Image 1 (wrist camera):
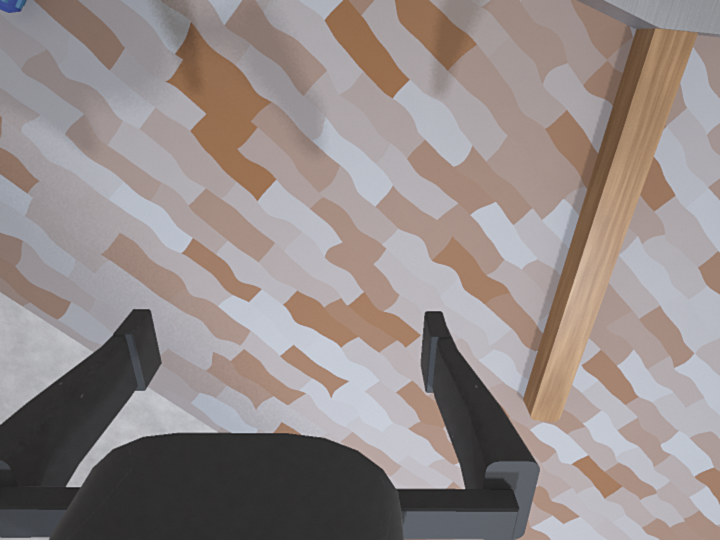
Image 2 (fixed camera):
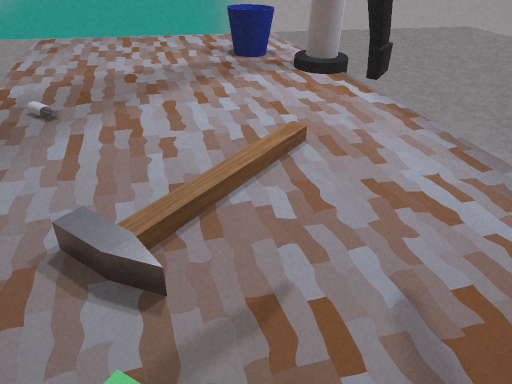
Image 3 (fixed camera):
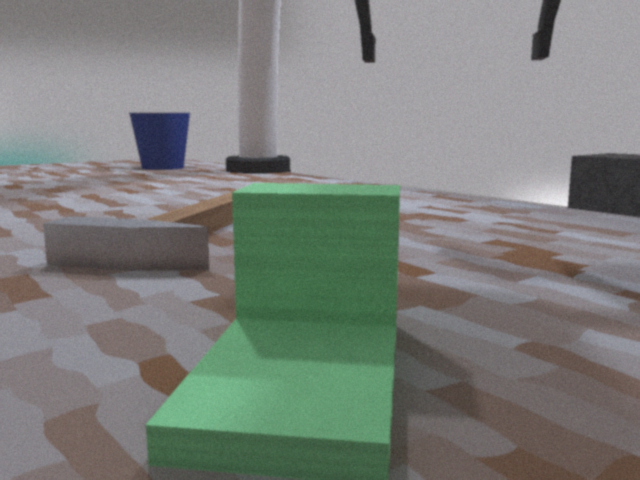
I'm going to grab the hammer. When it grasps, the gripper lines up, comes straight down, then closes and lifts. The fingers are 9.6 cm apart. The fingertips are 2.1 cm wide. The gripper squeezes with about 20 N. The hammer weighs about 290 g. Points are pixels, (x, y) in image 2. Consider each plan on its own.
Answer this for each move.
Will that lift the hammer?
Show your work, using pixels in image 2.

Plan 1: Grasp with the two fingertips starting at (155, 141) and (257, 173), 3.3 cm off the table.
Way in: clear.
Between the pads: nothing. They close 1.7 cm short of it.
Answer: No.

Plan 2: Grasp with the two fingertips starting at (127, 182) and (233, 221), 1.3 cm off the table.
Way in: clear.
The fingers overlap it by 0.4 cm from their tips.
Width at the pads: 2.0 cm
Once gripped, the pads press on it head-on.
Weight: about 290 g
Center of mass: (130, 232), 4.3 cm horizontally from the middle of where it's gripped
The pads can hold that.
Answer: Yes.

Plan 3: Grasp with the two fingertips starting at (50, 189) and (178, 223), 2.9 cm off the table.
Way in: clear.
Between the pads: nothing. They close 0.7 cm short of it.
Answer: No.
